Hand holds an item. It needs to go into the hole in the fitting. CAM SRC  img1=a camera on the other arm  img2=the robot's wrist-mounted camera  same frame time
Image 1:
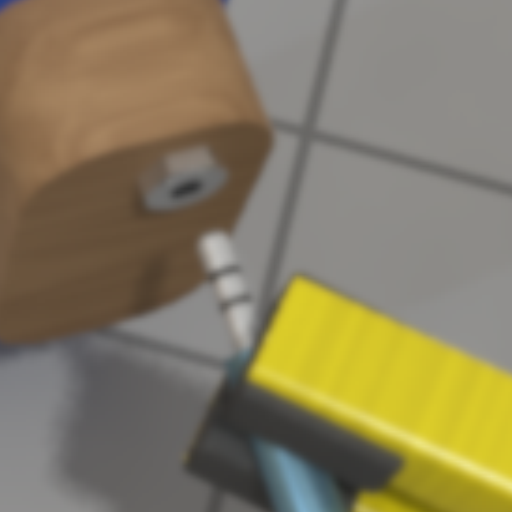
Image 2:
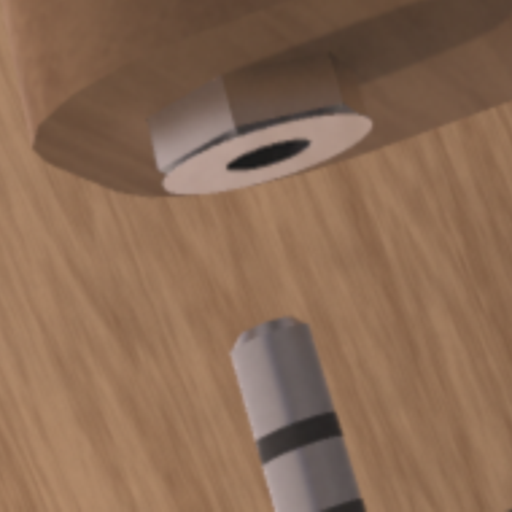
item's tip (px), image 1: x=211, y=236
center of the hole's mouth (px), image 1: x=186, y=188
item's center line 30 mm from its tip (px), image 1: x=304, y=494
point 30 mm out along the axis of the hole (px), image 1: x=279, y=436
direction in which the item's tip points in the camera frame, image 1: [-0.28, -0.91, 0.31]
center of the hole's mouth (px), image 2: x=268, y=154
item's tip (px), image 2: x=266, y=327
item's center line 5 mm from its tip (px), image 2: x=302, y=447
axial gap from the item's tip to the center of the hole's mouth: 6.9 mm
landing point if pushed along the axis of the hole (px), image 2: x=226, y=169
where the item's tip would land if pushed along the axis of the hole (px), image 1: x=190, y=181

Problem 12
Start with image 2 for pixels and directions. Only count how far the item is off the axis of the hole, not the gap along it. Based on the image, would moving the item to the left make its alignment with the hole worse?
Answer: Yes

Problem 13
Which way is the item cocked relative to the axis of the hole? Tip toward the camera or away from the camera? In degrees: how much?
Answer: away, 1 deg

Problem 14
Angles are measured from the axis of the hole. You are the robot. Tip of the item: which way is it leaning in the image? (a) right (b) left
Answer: b

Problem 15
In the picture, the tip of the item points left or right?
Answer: left
